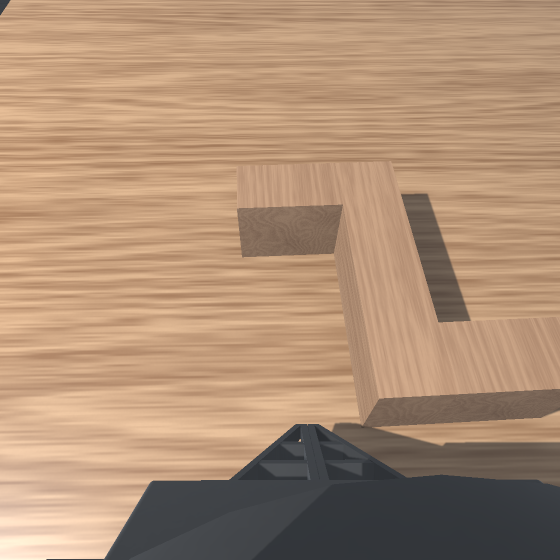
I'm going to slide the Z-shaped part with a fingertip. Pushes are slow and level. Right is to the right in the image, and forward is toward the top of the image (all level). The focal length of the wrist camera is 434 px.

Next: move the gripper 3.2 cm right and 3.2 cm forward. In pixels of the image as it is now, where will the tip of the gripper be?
(394, 338)

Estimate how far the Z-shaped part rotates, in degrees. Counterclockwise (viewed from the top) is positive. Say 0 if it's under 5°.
17

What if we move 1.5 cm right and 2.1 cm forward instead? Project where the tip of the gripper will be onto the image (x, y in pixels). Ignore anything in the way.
(349, 368)

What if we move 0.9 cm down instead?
(304, 439)

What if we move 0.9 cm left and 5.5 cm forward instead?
(278, 284)

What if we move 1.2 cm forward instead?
(305, 394)
